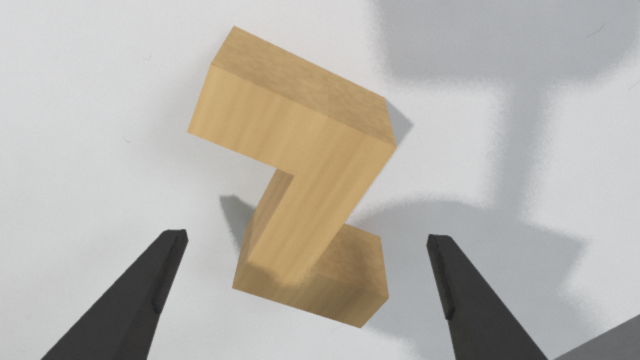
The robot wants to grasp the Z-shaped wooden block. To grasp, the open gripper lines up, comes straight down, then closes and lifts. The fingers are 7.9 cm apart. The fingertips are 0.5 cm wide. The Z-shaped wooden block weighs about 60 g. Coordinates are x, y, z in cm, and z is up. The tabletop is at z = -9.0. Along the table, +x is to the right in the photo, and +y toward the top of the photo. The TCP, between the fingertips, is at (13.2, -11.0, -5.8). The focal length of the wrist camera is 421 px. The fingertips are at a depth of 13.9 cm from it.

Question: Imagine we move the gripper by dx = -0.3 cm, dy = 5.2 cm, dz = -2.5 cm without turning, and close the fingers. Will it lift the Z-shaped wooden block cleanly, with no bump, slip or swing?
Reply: No
